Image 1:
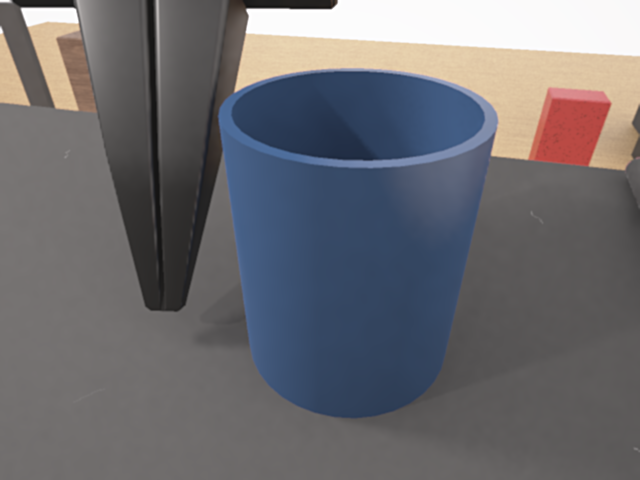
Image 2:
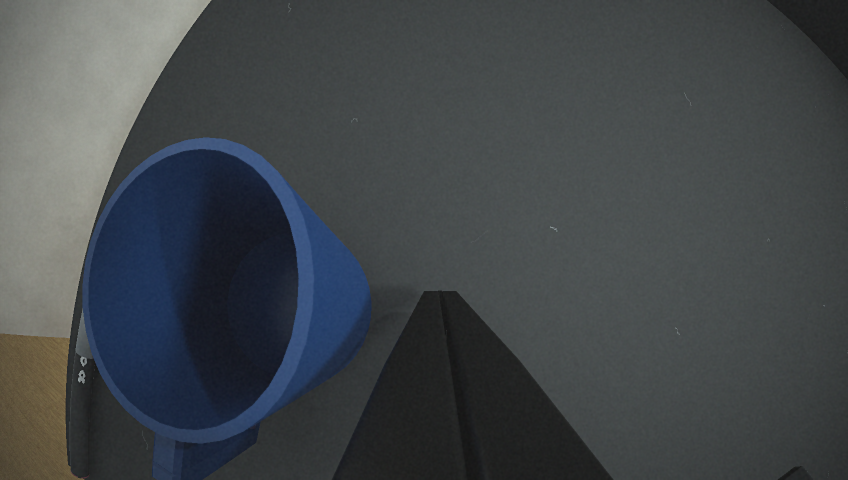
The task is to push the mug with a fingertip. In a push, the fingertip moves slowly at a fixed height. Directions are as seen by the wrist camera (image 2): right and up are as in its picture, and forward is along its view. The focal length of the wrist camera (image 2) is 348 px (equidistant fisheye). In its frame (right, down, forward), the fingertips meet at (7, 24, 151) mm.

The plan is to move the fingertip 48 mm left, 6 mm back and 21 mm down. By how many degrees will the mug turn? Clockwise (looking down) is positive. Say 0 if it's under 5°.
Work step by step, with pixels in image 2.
The push goes from (439, 295) to (330, 343).
In image 2, it goes mostly left.
The center of mass is at (253, 315). Projected to the push's height, it's at (278, 316).
The push's line passes below the center of mass.
Pushing left, below the center of mass, turns it clockwise.
Answer: 21
